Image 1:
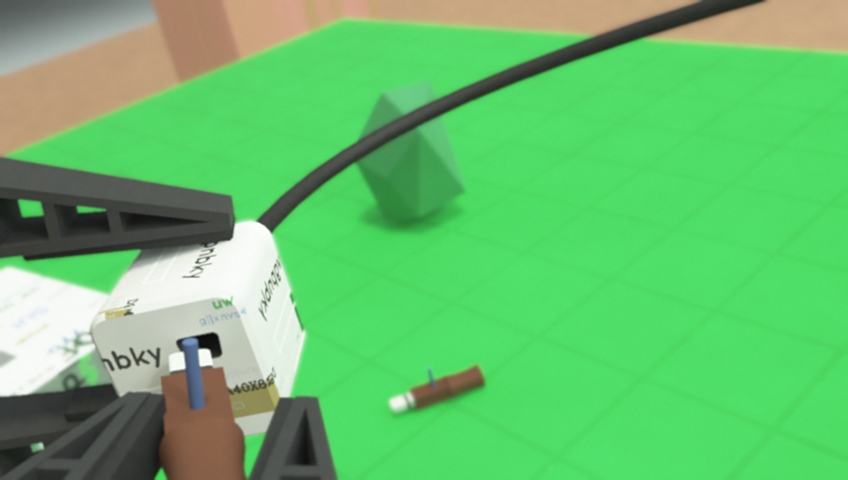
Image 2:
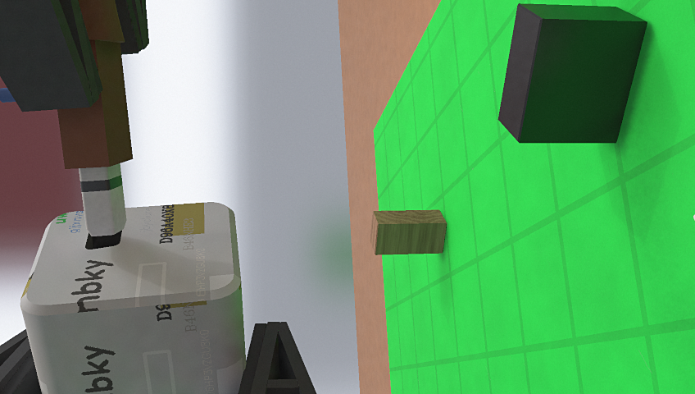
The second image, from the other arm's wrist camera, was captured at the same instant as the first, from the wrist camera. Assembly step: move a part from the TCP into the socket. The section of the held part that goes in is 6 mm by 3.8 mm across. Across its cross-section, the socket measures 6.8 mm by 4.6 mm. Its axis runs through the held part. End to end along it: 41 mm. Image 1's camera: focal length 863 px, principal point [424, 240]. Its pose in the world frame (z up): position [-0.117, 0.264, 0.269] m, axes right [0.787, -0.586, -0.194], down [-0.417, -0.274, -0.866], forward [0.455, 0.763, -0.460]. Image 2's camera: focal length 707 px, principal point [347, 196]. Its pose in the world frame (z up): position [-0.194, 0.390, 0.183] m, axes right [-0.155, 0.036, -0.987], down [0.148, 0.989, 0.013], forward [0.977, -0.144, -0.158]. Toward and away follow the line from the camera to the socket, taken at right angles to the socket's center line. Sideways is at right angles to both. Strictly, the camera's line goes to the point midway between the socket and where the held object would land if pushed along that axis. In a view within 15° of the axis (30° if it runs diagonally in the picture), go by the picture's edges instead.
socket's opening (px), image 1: [200, 347]
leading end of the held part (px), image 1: [189, 360]
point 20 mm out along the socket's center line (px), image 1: [163, 431]
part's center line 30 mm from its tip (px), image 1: [206, 472]
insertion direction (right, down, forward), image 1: [0.01, -0.43, 0.90]
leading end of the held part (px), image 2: [108, 232]
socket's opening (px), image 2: [104, 235]
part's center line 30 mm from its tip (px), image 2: [81, 6]
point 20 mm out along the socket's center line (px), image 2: [82, 100]
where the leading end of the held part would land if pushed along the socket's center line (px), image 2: [110, 241]
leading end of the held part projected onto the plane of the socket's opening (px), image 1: [192, 354]
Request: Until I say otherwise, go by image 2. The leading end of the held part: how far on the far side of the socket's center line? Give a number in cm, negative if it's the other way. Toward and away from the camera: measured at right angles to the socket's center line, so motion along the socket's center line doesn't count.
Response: -0.18
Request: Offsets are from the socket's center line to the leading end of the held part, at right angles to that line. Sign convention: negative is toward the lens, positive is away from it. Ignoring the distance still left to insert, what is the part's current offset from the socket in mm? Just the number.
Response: -1.8
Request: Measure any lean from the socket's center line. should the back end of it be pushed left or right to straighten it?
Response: left
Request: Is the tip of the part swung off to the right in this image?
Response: No.
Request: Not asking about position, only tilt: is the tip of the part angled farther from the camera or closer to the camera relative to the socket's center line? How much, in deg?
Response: closer, 19.3 degrees
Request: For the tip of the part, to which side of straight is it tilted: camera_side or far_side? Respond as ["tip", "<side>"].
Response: ["tip", "camera_side"]
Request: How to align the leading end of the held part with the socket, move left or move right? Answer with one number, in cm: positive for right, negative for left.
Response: -0.06
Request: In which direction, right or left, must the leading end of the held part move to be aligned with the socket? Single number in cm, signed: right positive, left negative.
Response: -0.06
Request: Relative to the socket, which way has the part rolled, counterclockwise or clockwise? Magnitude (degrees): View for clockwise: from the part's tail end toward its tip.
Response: clockwise, 13.6 degrees
